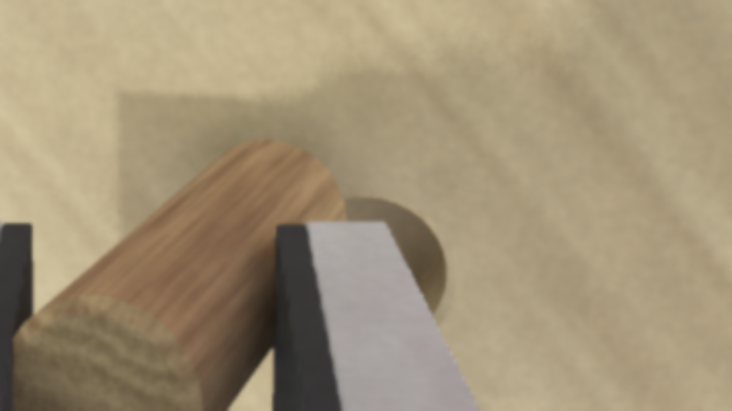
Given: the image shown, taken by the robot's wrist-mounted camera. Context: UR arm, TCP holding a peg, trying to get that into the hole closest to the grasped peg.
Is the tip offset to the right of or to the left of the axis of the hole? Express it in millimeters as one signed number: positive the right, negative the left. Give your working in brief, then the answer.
Tip at (272, 213), hole at (365, 275)
Gap along the axis ≈ 2.3 mm
Pushed straight in, it lands at (274, 198)
Its miss has a component of 96.5 px to the left
Scale that way ≈ 15.16 px/mm
Offset = 96.5 / 15.16 = 6.4 mm
Answer: -6.4
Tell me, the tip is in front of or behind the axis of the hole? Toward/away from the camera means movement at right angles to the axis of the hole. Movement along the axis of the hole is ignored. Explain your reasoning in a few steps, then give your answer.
Tip at (272, 213), hole at (365, 275)
Gap along the axis ≈ 2.3 mm
Pushed straight in, it lands at (274, 198)
Its miss has a component of 68.3 px toward the viewer
Scale that way ≈ 13.87 px/mm
Offset = 68.3 / 13.87 = 4.9 mm
Answer: in front
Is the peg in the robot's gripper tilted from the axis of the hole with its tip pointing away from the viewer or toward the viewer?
away
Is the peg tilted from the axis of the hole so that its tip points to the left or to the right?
right
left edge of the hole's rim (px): (284, 267)
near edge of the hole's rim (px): (371, 201)
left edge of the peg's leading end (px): (209, 203)
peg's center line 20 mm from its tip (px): (189, 303)
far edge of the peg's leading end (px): (265, 277)
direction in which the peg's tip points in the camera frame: [0.29, -0.06, 0.95]
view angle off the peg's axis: 20°
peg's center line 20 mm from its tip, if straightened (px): (251, 368)
